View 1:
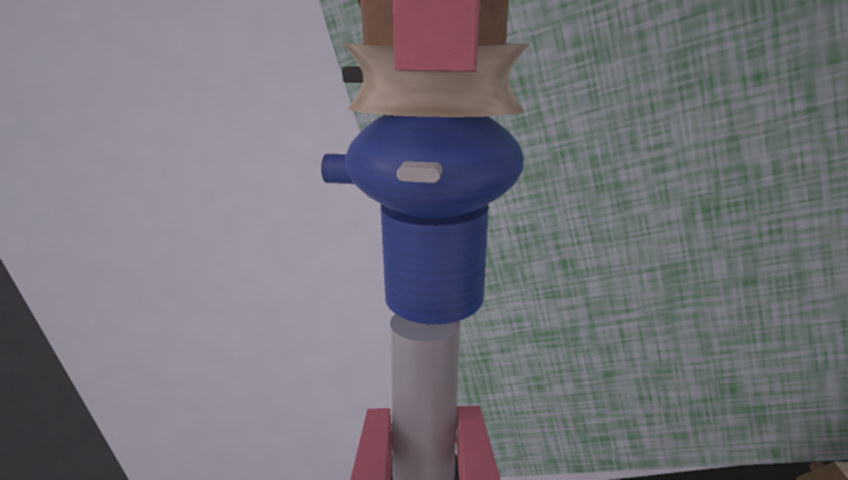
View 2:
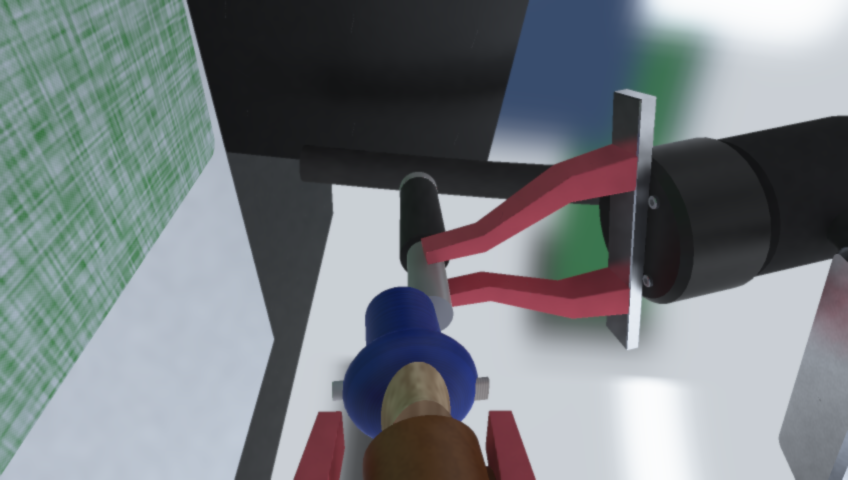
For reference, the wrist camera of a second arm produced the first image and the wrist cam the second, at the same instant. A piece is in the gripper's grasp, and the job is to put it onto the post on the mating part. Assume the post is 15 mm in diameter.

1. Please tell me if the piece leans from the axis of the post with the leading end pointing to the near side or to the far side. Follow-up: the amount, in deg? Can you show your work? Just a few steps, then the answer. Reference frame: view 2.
If it were straight, the piece would be seen about 35° from end-on
It's seen about 36° from end-on
Its back end leans 36 - 35 = 1° to the far side, so its leading end points to the near side
So: near side, 1 degree

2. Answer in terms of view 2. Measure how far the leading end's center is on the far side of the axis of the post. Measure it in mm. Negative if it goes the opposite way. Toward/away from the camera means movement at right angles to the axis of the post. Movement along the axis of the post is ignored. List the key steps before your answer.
View 2: leading end at (400, 315), post at (430, 314)
View 1: leading end at (434, 296), post at (425, 322)
Let g be the gap along the axis, d the offset away from view 2's camera, and s the offset to the right in view 2
s ≈ -10.1 mm
In view 2 it looks -0.7 mm out along the axis: 0.58 g + 0.82 d + 0.05 s = -0.7
In view 1 it looks 6.0 mm out along the axis: 0.87 g + 0.05 d - 0.5 s = 6.0
Solving: g = 1.2 mm, d = -1.1 mm
So: -1.1

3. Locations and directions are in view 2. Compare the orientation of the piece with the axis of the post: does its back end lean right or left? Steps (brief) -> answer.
Leading end at (400, 315)
50 mm back along its center line: (419, 442)
If it were straight, that would be at (400, 443)
The difference has a component of 19.6 px right
At about 4.35 px/mm, that's 19.6 / 4.35 = 4.5 mm
Its back end leans asin(4.5 / 50) = 5° that way, so its leading end points left
So: right
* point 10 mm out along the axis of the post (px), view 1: (425, 279)
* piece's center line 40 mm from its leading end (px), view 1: (434, 123)
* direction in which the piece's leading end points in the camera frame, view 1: [0.00, 0.91, 0.41]
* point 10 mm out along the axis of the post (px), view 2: (432, 333)
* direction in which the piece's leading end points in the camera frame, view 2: [-0.15, -0.42, 0.90]
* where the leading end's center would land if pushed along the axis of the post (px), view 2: (400, 313)
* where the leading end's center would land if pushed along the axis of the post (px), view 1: (434, 300)
